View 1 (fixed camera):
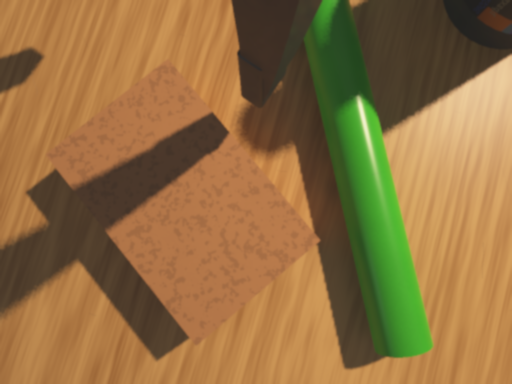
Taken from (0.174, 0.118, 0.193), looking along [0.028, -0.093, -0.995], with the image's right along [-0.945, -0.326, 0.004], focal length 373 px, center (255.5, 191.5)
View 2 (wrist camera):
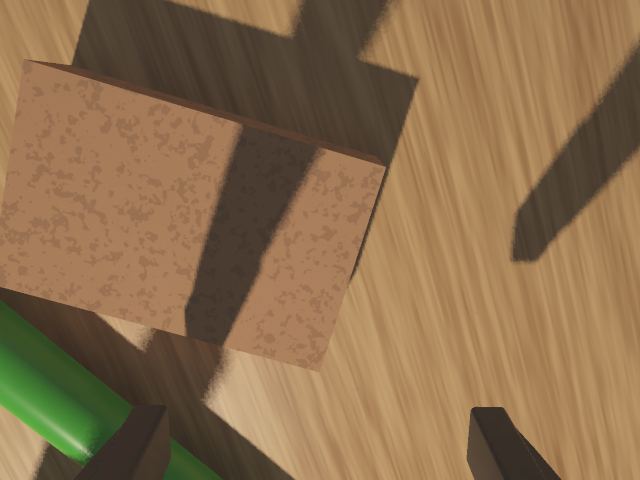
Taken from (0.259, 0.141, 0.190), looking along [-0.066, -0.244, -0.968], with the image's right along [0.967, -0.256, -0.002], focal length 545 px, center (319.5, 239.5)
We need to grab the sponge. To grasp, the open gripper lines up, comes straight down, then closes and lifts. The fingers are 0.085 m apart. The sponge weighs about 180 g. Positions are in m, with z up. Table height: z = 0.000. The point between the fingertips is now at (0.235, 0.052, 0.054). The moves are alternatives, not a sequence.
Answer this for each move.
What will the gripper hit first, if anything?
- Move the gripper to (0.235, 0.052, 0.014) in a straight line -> Nothing
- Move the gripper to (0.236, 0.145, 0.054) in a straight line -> Nothing
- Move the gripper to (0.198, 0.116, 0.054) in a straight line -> Nothing
